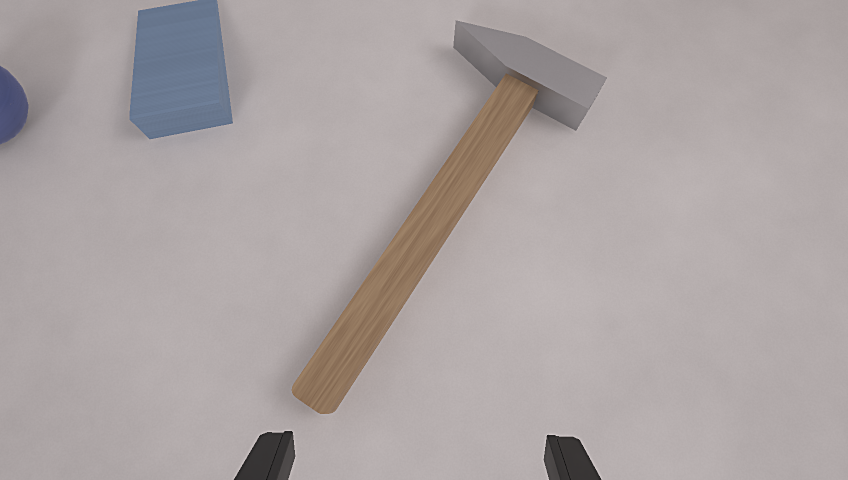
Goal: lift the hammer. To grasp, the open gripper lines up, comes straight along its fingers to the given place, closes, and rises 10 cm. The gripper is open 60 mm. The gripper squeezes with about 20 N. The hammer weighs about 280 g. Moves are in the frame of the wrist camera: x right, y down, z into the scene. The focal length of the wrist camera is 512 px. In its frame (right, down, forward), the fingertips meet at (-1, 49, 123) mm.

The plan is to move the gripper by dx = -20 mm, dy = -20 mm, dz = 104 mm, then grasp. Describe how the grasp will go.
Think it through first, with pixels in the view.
Open fingertips: (309, 304) and (444, 306)
Their height above the table: 21 mm
Way in: clear.
Between the pads: nothing. They close 2 mm short of it.
Answer: The fingers miss it, and close on air.

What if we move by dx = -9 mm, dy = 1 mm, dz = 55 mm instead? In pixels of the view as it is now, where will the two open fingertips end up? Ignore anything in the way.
(309, 383) and (481, 385)

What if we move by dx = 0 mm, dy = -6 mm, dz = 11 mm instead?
(305, 402) and (535, 405)
